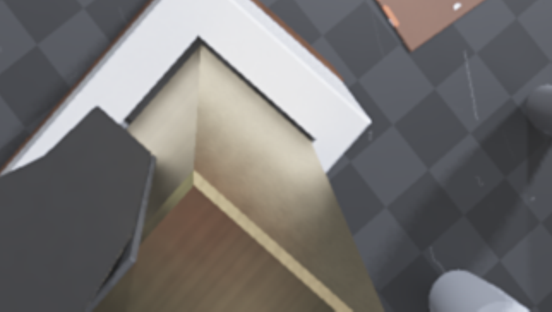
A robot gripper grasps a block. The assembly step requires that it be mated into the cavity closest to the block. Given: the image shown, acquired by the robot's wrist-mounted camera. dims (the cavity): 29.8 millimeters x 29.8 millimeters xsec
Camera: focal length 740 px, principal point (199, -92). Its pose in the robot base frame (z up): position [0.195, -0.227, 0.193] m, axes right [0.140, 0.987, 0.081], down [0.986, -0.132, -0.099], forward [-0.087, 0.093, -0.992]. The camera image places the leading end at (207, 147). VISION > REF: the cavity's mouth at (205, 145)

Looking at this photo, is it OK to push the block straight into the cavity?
Yes. It's lined up and straight, so push it straight in.

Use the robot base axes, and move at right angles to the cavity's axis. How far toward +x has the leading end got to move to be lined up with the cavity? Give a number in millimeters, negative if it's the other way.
-0.3

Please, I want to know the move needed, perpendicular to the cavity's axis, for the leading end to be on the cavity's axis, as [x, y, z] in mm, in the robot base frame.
[-0.3, -0.4, 0.0]

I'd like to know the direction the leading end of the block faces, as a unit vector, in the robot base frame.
[-0.09, 0.11, -0.99]

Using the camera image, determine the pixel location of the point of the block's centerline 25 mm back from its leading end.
(207, 200)

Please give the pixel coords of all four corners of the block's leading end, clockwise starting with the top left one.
(201, 50), (305, 141), (213, 244), (110, 153)

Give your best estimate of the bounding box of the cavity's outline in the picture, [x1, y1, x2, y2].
[94, 34, 316, 256]

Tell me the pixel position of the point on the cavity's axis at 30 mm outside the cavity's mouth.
(204, 212)

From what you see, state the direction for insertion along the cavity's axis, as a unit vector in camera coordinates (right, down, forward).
[0.01, -0.01, 1.00]

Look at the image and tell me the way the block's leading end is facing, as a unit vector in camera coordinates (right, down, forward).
[0.01, 0.00, 1.00]

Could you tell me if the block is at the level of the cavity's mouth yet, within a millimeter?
Yes

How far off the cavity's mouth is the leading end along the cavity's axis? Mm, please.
0.2 mm

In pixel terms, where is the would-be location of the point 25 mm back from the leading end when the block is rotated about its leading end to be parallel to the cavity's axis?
(207, 200)

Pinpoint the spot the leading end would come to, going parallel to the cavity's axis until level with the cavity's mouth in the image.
(207, 147)

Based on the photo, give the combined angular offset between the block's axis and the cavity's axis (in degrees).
0
